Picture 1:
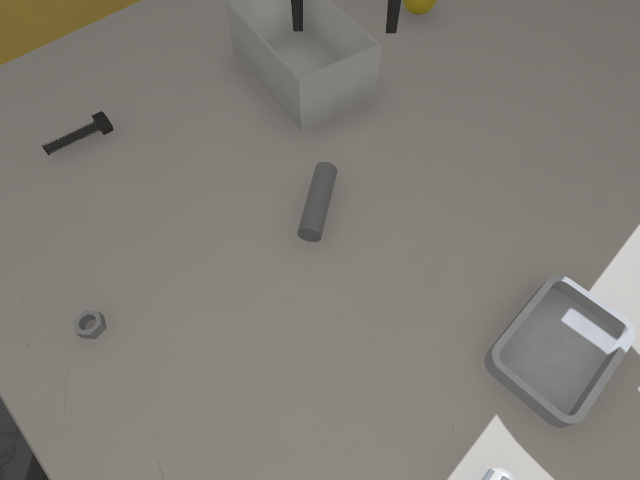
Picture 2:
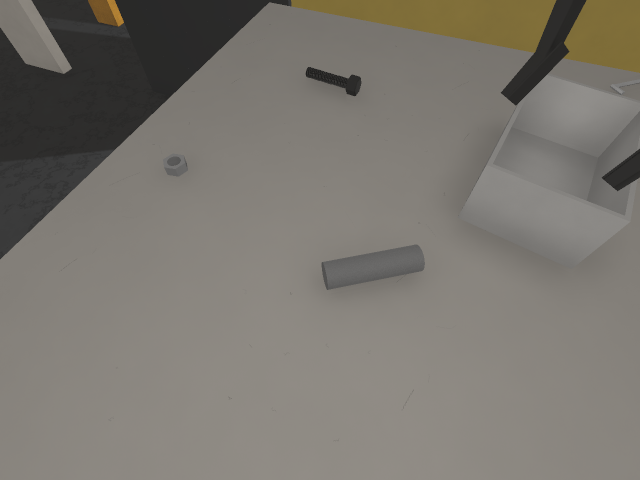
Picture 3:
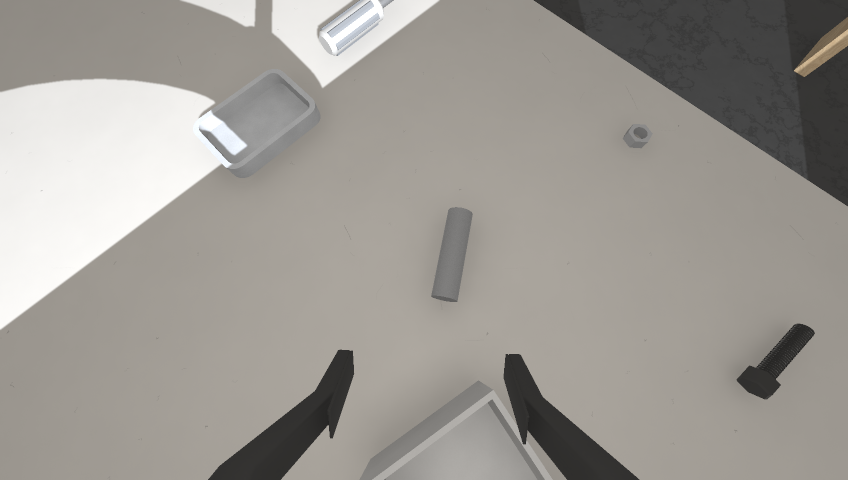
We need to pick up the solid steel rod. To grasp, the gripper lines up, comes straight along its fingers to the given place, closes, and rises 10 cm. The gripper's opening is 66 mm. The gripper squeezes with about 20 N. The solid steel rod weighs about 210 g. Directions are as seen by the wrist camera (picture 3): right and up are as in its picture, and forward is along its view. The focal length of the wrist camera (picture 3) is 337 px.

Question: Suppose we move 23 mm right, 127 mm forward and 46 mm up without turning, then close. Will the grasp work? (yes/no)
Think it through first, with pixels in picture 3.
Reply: Open fingertips: (414, 249) and (496, 251)
Their height above the table: 16 mm
Way in: clear.
The fingers overlap it by 10 mm from their tips.
Width at the pads: 20 mm
Once gripped, the pads press on it about 20° from head-on.
Weight: about 210 g
Center of mass: (452, 254)
The pads can hold that.
Answer: yes

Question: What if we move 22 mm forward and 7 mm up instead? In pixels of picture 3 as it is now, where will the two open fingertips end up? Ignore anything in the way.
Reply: (362, 333) and (493, 336)

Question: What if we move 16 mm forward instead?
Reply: (360, 349) and (496, 353)
